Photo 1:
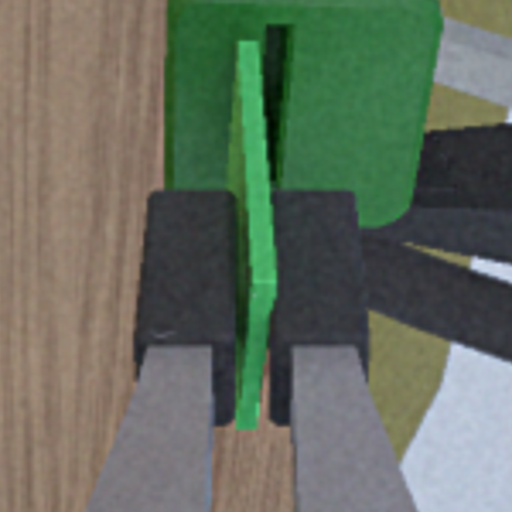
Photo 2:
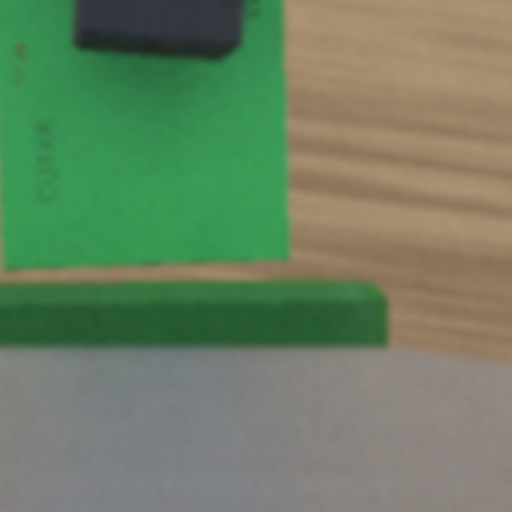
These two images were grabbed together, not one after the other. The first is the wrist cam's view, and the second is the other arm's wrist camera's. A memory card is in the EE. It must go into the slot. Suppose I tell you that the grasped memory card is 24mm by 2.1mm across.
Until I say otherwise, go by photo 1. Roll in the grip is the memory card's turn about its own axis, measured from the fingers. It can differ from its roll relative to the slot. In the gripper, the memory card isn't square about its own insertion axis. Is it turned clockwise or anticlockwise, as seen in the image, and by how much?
clockwise, 4°

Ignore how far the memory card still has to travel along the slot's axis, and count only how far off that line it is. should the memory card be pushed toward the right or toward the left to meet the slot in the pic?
toward the right

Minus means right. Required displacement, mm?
-3.5 mm

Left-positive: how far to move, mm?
-3.5 mm

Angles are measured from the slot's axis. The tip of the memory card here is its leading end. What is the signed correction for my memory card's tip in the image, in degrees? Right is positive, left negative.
3°

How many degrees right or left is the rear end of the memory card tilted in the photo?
3° right.

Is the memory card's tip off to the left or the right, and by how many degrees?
The left, 3°

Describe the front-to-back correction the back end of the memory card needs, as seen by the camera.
Leaning toward the camera

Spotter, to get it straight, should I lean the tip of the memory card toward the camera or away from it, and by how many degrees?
Away from the camera, 2°

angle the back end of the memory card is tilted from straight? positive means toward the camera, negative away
-2°
